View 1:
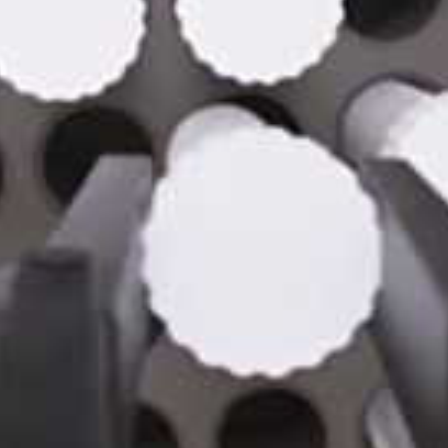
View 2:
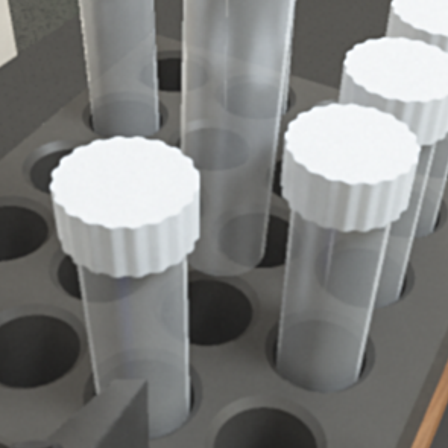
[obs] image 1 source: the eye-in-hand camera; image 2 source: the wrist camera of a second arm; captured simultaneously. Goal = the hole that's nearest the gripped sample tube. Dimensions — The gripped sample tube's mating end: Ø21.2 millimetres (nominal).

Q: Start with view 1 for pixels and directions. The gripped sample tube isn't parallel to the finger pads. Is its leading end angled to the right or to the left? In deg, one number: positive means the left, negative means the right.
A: 1

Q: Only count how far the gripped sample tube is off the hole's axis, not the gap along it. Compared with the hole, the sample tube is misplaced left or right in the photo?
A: Left

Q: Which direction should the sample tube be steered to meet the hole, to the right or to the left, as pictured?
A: It should be steered to the right.

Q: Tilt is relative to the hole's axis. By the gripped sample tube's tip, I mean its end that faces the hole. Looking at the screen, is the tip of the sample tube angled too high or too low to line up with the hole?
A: Too low
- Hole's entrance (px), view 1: (249, 149)
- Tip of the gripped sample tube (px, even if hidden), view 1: (222, 158)
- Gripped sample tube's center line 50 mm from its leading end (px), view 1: (234, 188)
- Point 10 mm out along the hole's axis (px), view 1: (252, 156)
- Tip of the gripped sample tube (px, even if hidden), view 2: (221, 249)
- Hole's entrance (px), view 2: (207, 306)
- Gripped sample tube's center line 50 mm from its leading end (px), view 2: (234, 70)
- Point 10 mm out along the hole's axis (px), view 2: (207, 278)
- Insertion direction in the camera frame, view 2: [-0.07, 0.68, 0.73]
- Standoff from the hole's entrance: 15.0 mm
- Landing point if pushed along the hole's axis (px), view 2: (220, 291)
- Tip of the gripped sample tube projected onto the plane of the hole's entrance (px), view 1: (218, 149)

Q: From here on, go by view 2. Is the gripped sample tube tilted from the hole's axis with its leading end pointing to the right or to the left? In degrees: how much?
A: Left, 2°

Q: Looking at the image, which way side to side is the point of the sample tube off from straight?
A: Left
